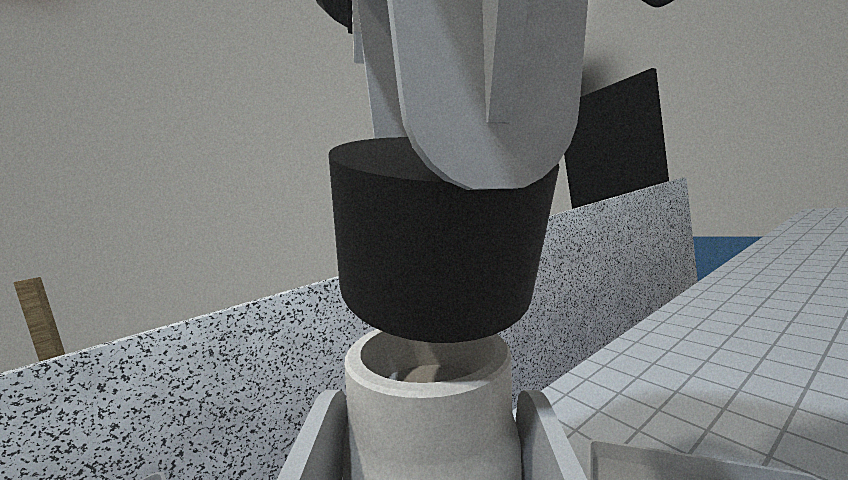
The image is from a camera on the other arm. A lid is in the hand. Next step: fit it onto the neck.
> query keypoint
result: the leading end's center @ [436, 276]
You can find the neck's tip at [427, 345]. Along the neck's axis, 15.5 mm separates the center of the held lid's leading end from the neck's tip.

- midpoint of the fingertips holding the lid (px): [446, 195]
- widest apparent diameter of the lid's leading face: 192 px
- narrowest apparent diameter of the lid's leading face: 106 px
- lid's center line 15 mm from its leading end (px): [439, 213]
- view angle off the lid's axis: 58 degrees
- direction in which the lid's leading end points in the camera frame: [-0.05, 0.91, 0.41]
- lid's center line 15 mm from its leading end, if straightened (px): [433, 208]
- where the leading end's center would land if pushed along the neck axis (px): [438, 344]

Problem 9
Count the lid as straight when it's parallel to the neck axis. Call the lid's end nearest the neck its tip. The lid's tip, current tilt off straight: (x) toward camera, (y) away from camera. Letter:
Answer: y

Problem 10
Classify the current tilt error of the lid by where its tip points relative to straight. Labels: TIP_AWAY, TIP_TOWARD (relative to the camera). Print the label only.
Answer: TIP_AWAY

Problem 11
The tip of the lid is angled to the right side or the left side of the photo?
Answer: It is angled to the left side.

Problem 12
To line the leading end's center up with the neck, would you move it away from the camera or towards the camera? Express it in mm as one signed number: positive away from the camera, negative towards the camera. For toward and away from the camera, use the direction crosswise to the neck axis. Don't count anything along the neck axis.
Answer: -0.7
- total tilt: 20 degrees
